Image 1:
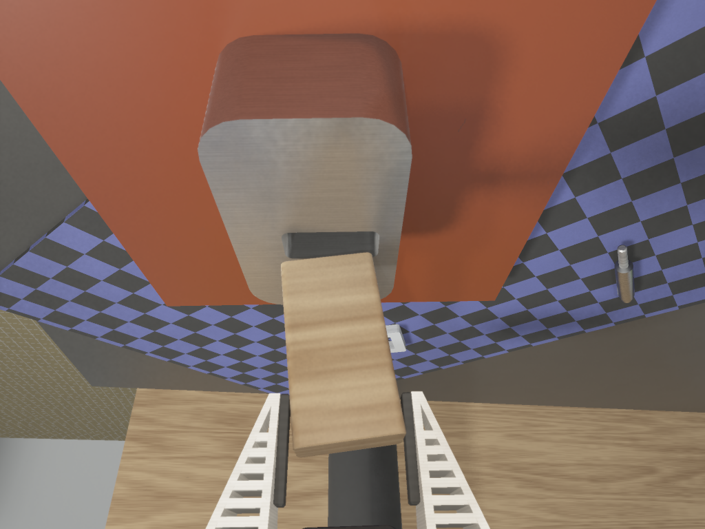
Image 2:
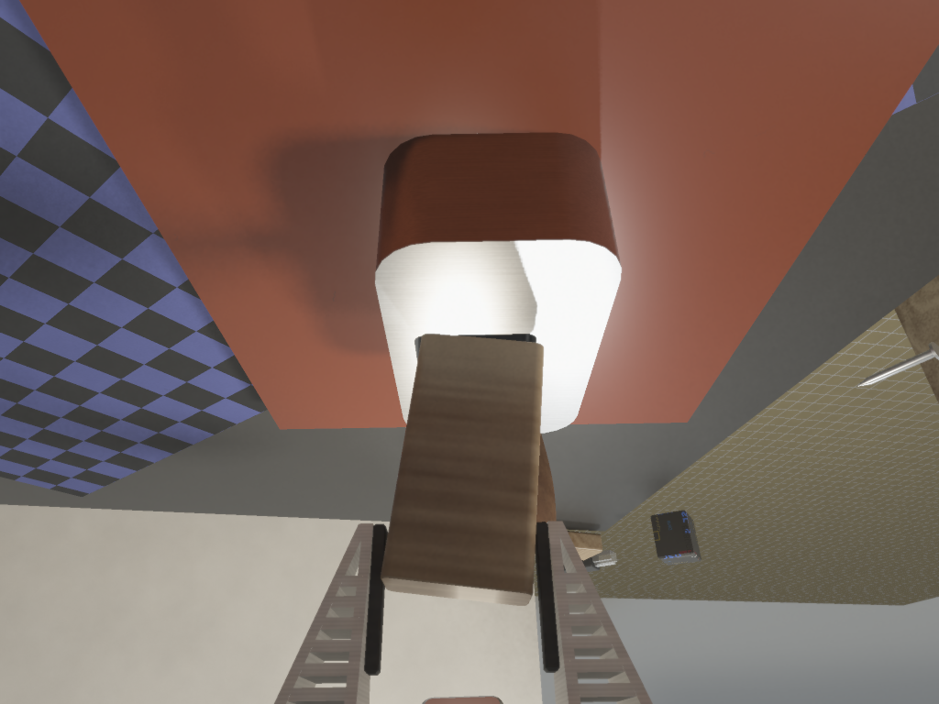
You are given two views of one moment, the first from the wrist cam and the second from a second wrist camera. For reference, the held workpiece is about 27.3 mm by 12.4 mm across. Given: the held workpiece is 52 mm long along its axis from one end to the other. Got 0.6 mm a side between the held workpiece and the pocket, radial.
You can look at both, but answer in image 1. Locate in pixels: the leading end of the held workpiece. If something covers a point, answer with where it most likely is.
(327, 267)
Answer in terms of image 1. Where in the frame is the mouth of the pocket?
(331, 245)
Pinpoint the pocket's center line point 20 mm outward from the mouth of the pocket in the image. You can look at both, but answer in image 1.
(330, 305)
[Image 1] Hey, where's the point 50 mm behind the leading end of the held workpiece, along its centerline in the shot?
(348, 436)
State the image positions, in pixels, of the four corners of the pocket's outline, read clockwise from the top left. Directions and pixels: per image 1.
(280, 232), (379, 231), (377, 257), (286, 258)
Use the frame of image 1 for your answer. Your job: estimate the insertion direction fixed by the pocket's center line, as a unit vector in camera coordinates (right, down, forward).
[-0.01, -0.85, 0.53]
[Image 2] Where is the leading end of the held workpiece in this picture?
(482, 352)
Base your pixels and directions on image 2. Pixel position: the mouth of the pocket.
(475, 350)
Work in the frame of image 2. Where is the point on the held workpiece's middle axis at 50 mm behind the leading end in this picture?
(457, 579)
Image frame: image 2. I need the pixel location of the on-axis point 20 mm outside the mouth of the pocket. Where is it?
(477, 426)
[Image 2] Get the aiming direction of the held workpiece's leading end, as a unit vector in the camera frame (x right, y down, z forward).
[0.11, -0.84, 0.53]
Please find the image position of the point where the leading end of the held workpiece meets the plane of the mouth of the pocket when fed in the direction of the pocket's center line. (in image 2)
(481, 337)
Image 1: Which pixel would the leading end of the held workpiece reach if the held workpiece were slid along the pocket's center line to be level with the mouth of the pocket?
(327, 256)
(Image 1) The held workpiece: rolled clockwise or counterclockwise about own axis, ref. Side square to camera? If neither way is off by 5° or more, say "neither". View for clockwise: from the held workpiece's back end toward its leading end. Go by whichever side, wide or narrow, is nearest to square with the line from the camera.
neither
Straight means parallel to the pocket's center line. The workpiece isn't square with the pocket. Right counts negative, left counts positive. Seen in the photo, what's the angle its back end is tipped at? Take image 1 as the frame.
-7°
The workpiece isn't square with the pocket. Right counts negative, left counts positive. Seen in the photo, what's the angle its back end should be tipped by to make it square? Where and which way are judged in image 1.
7°
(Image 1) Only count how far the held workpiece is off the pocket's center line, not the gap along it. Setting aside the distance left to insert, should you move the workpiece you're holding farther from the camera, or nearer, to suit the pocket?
Nearer
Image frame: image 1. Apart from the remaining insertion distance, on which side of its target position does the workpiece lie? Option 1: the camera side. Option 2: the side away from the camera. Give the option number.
2
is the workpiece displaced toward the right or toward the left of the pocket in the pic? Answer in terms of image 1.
toward the left
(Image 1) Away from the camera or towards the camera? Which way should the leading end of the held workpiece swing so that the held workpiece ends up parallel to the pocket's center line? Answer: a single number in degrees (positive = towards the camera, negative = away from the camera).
0
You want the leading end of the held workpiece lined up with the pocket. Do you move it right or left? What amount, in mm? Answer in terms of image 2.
Left, 2 mm
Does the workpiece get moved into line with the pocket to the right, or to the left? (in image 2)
left
